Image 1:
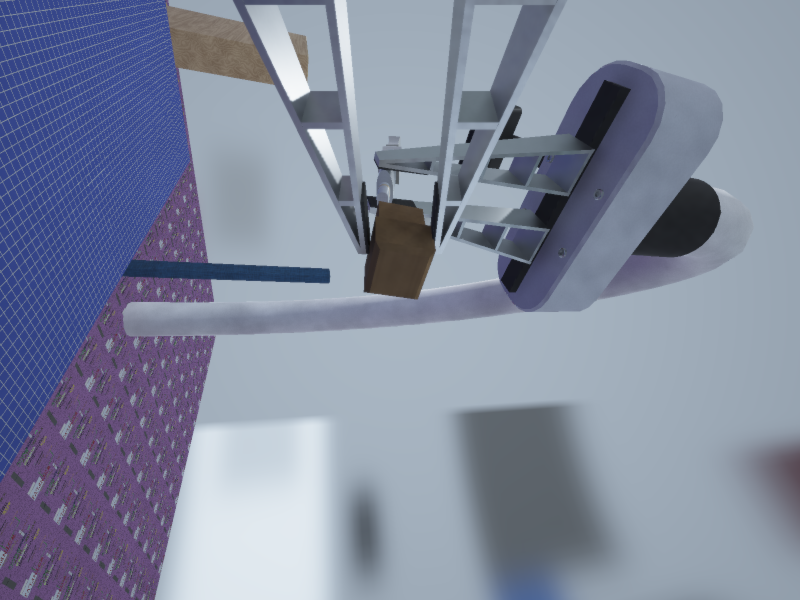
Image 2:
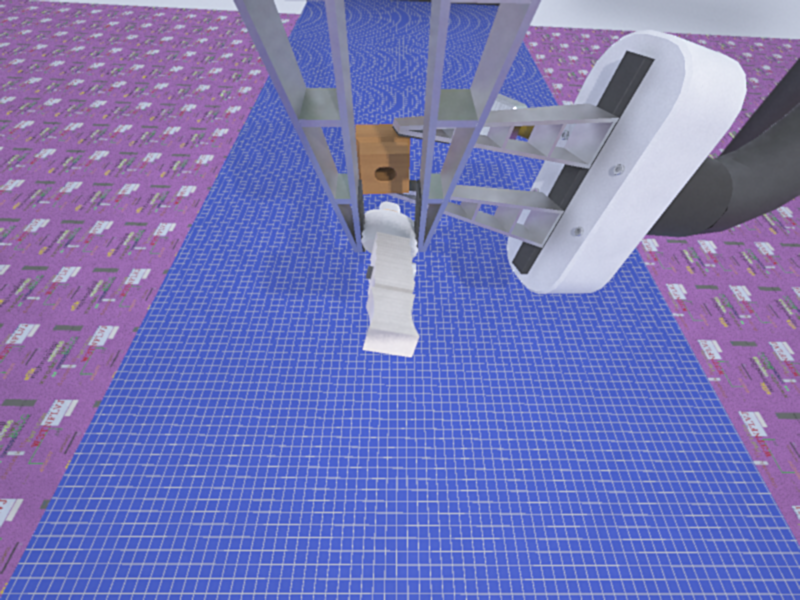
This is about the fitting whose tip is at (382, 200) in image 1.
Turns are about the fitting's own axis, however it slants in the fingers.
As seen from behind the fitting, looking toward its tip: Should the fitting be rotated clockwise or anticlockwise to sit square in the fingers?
Anticlockwise
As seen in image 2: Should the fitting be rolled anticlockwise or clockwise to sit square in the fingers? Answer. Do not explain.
Anticlockwise
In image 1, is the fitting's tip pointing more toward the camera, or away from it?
Toward
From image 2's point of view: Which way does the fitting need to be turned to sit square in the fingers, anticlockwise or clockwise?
Anticlockwise
